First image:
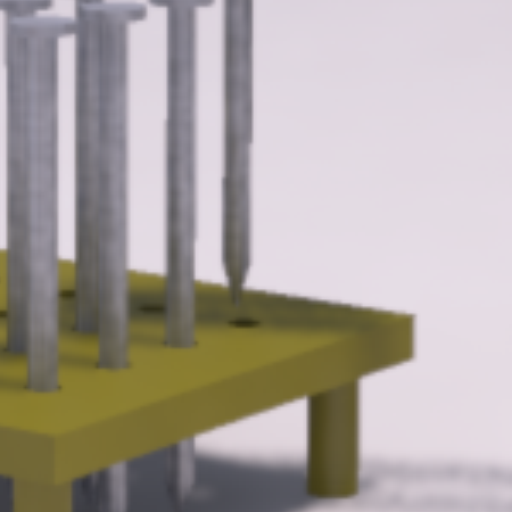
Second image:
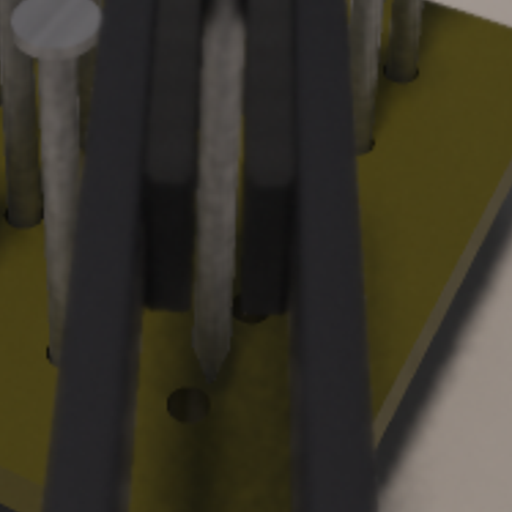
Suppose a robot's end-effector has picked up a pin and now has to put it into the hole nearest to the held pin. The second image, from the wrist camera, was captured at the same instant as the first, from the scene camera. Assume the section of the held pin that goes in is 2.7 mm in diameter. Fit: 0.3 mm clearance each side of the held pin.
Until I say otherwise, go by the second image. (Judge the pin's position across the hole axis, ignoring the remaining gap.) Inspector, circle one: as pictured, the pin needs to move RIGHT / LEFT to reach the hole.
Left
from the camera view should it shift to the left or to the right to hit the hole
to the left
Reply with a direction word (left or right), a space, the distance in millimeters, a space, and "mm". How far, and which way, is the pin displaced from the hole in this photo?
right 2 mm
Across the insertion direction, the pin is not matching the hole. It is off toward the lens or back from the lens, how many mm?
Back from the lens, 1 mm.
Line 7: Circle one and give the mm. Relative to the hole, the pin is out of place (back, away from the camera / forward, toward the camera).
Back, away from the camera, 1 mm
